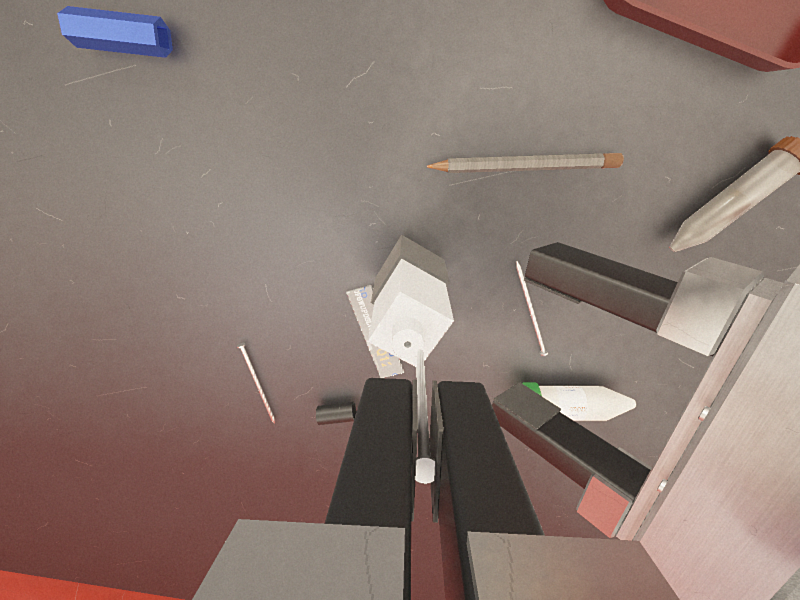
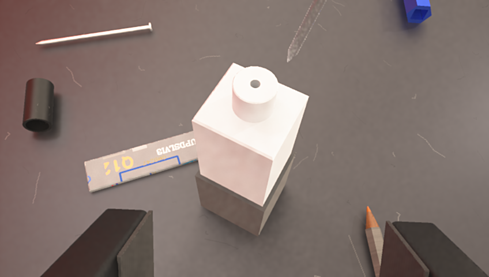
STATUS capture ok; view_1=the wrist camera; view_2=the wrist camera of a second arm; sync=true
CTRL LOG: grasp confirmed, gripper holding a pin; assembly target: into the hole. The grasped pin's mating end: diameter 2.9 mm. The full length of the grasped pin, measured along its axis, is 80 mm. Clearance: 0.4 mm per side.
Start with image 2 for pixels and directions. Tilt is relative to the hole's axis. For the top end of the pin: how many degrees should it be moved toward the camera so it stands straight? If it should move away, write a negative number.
+3°
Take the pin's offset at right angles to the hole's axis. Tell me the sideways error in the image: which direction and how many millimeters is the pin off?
Right, 9.1 mm
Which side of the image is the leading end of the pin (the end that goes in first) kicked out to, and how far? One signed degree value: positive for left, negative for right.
12°
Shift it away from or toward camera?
Away
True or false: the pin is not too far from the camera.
True
